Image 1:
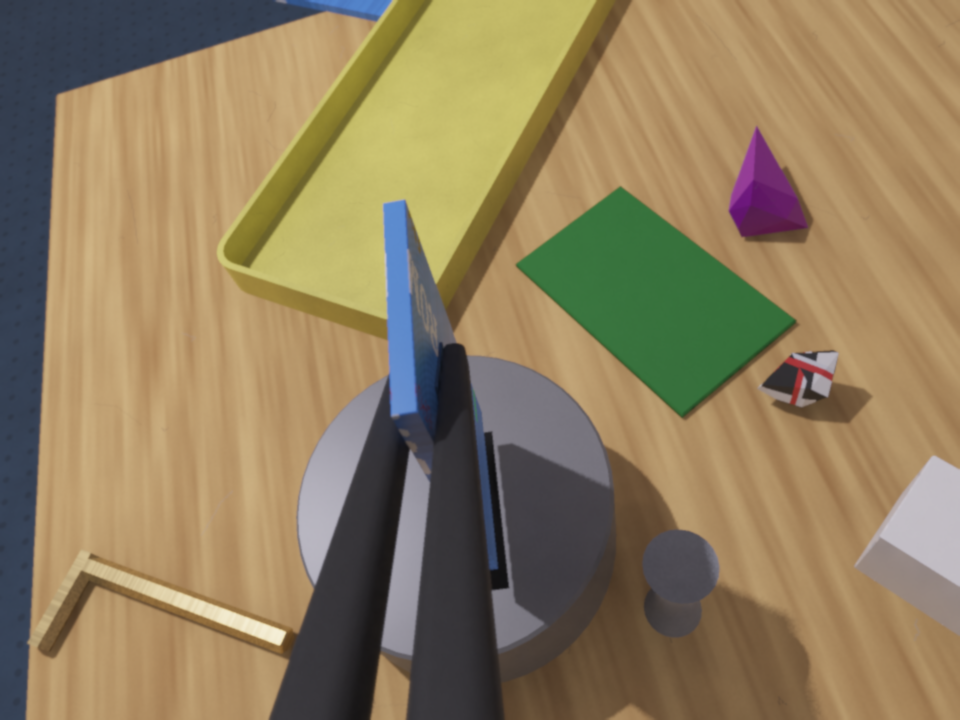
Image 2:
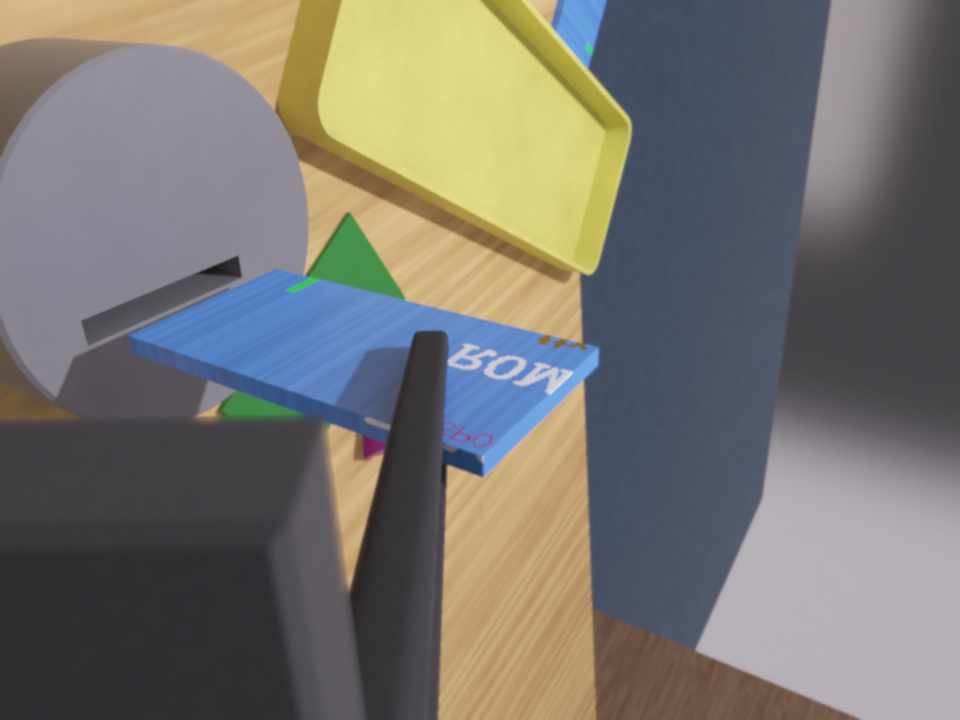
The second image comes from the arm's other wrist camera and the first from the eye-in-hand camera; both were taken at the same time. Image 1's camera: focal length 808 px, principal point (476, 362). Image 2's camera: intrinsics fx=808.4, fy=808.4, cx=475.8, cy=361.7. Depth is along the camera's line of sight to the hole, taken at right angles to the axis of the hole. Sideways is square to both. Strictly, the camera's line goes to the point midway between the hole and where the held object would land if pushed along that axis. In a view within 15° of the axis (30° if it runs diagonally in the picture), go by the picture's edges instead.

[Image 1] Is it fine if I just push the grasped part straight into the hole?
Yes. It's lined up and straight, so slide it straight in.
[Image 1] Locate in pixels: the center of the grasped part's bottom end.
(481, 487)
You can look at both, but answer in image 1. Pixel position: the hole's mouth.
(489, 507)
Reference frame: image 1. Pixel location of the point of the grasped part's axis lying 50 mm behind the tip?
(443, 401)
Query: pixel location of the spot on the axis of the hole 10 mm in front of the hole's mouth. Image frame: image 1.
(483, 494)
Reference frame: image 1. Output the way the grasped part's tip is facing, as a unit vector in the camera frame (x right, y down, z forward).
[0.16, 0.49, 0.86]
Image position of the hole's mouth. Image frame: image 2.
(169, 297)
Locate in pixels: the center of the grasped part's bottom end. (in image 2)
(209, 307)
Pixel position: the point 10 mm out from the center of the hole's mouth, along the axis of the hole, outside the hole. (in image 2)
(197, 305)
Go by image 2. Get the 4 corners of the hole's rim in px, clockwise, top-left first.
(80, 320), (238, 255), (242, 277), (88, 346)
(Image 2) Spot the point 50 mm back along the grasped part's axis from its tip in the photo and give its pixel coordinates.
(379, 357)
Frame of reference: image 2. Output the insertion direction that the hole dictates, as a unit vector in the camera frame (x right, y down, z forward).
[-0.85, -0.23, 0.48]
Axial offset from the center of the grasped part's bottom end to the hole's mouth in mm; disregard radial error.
13.3 mm
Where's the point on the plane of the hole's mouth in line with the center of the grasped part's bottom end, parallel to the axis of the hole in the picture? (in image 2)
(171, 296)
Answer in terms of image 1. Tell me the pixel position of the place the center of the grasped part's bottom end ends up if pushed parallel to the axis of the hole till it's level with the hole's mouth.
(489, 505)
